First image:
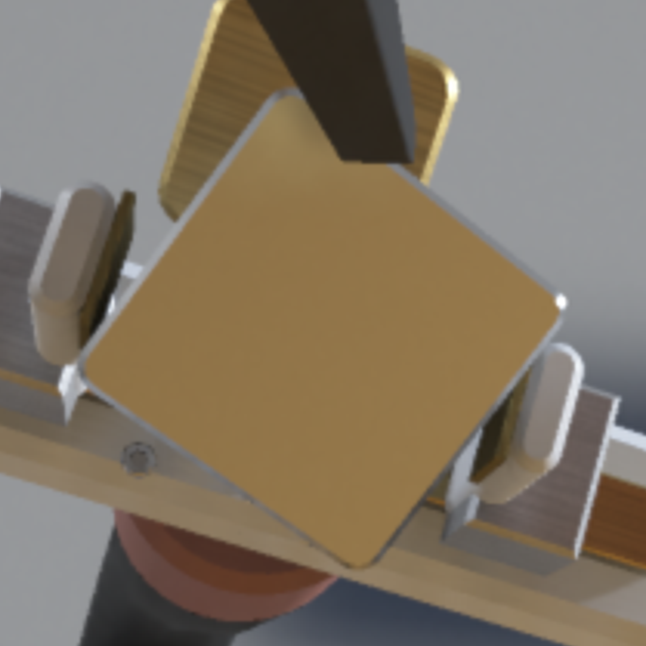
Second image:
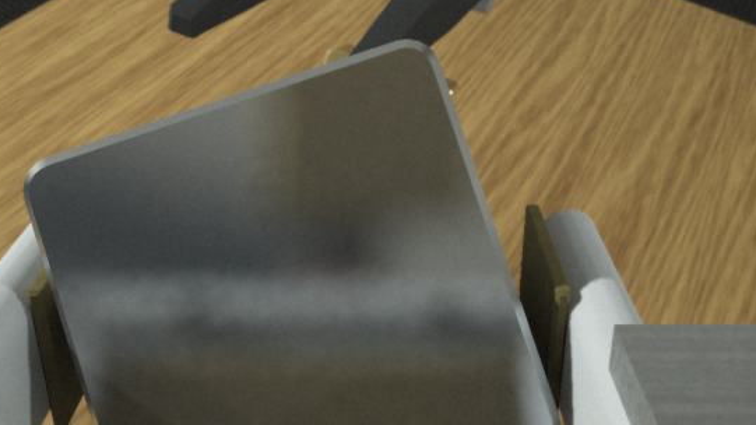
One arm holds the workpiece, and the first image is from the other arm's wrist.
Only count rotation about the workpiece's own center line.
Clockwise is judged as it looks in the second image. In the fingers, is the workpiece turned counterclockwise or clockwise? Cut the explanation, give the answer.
counterclockwise
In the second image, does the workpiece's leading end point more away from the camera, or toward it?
away
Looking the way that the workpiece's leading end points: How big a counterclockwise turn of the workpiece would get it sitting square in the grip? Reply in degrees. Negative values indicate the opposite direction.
-18
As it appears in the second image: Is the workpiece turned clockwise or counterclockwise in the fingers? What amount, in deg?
counterclockwise, 18°
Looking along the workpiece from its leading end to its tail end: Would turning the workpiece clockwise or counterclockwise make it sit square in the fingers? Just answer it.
counterclockwise
